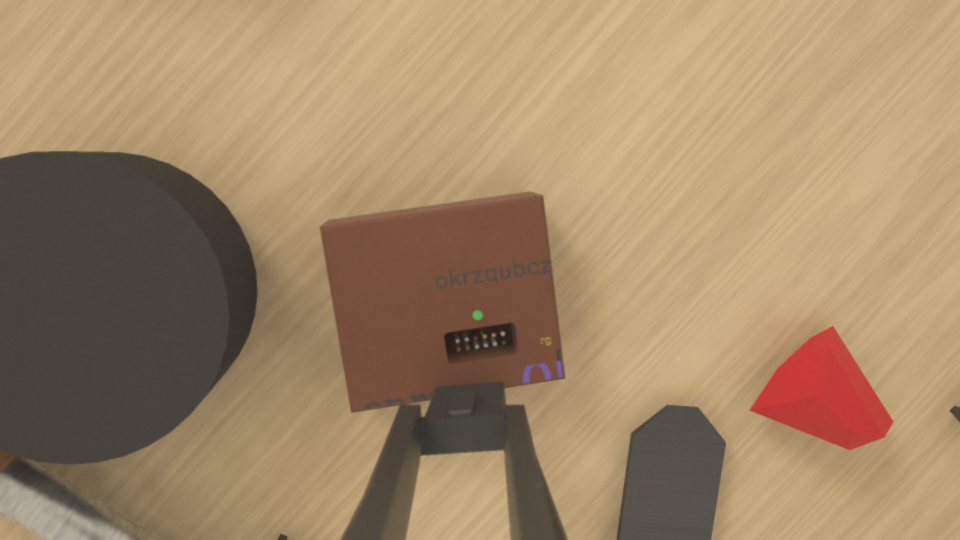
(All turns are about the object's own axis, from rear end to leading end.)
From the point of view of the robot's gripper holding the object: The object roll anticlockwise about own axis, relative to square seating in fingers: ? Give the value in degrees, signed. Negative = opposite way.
5.4
